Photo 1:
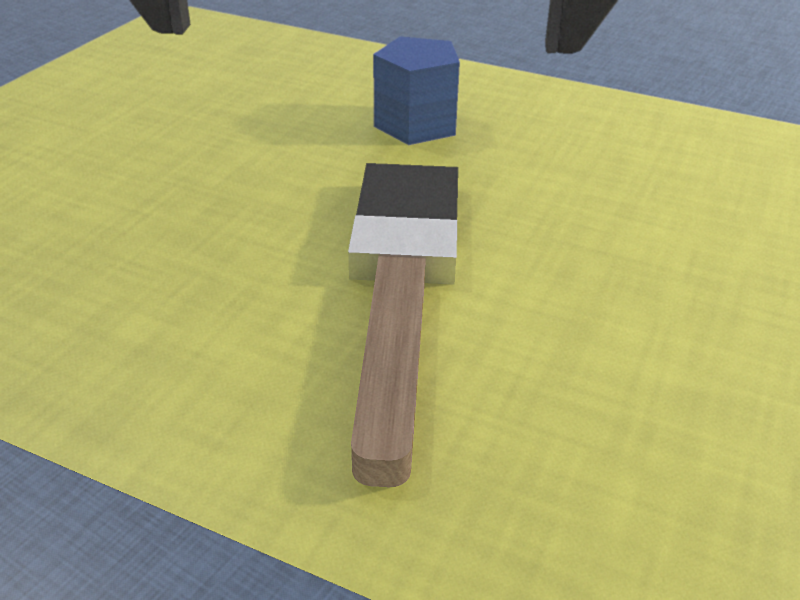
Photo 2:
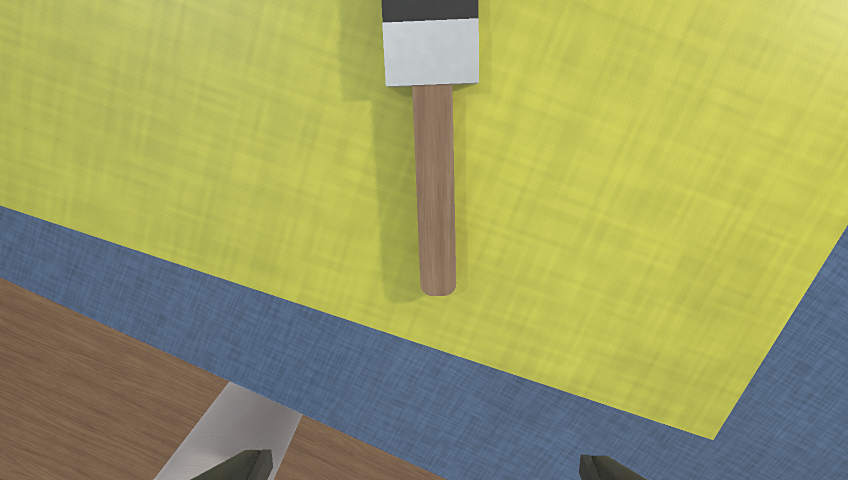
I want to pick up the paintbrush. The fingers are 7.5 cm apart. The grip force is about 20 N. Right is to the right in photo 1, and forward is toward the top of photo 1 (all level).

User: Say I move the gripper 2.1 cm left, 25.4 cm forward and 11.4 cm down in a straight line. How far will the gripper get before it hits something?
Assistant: About 23.3 cm
